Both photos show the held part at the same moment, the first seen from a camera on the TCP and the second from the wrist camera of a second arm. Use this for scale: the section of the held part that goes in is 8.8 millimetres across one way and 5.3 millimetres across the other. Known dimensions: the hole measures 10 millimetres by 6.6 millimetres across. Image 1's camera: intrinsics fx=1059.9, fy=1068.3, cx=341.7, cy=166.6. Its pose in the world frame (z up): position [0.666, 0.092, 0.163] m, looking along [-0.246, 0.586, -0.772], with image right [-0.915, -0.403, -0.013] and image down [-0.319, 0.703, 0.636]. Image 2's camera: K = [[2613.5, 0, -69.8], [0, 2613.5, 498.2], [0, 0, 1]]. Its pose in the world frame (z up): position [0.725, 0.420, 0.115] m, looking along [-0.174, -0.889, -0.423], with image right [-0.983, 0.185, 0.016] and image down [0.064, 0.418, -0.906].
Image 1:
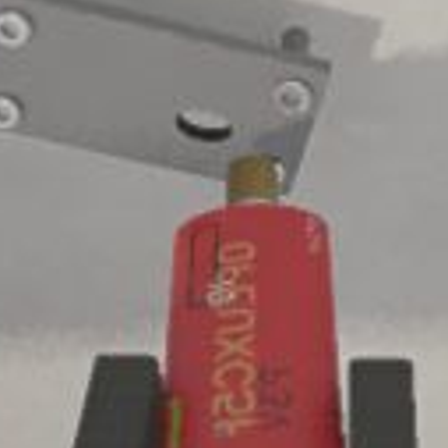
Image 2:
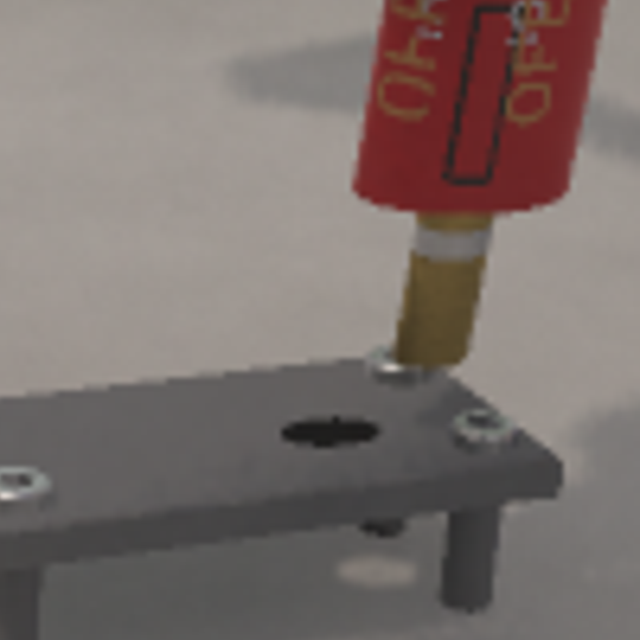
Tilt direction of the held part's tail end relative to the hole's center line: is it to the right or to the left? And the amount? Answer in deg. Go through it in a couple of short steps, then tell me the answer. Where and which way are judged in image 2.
Leading end at (429, 358)
30 mm back along its center line: (488, 46)
If it were straight, that would be at (462, 46)
The difference has a component of 26.4 px to the right
At about 11.39 px/mm, that's 26.4 / 11.39 = 2.3 mm
Its tail end leans asin(2.3 / 30) = 4° that way, so its leading end points to the left
Answer: Right, 4°
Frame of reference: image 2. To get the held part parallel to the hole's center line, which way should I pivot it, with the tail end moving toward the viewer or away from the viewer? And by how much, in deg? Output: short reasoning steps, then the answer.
Leading end at (429, 358)
30 mm back along its center line: (488, 46)
If it were straight, that would be at (462, 46)
The difference has a component of 2.7 px away from the viewer
At about 2.89 px/mm, that's 2.7 / 2.89 = 0.9 mm
Its tail end leans asin(0.9 / 30) = 2° that way, so its leading end points toward the viewer
Answer: Toward, 2°
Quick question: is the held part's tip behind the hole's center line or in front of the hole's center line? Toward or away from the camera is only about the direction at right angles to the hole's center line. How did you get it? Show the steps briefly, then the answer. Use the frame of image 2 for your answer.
Image 2: leading end at (429, 358), hole at (330, 431)
Image 1: leading end at (251, 166), hole at (203, 126)
Let g be the gap along the axis, d the offset away from image 2's camera, and s the offset to the right in image 2
s ≈ 8.5 mm
In image 2 it looks 7.7 mm out along the axis: 0.92 g + 0.39 d - 0.01 s = 7.7
In image 1 it looks 5.1 mm out along the axis: 0.62 g - 0.67 d + 0.42 s = 5.1
Solving: g = 6.8 mm, d = 4.0 mm
Answer: Behind
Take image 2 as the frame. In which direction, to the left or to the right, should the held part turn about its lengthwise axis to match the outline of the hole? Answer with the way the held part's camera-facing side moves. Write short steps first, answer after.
Across its leading end, its midline runs from (410, 349) to (449, 367)
Matched to the hole, that would run from (417, 348) to (442, 368)
So it's rolled about 19° to the right
Answer: Left
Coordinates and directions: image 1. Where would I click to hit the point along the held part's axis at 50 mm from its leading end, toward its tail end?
(251, 411)
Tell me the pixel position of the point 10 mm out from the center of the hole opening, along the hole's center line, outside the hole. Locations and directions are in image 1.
(196, 163)
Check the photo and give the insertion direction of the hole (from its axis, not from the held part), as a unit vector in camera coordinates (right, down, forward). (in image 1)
[0.01, -0.64, 0.77]
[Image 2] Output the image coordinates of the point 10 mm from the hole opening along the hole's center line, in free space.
(339, 333)
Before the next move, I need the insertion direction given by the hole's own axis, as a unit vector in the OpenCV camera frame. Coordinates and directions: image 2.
[-0.02, 0.91, 0.42]
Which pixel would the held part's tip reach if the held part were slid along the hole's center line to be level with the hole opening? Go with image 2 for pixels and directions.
(422, 424)
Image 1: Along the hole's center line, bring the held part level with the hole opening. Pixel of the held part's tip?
(255, 141)
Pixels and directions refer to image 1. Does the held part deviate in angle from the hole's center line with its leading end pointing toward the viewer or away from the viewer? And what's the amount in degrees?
Toward, 1°
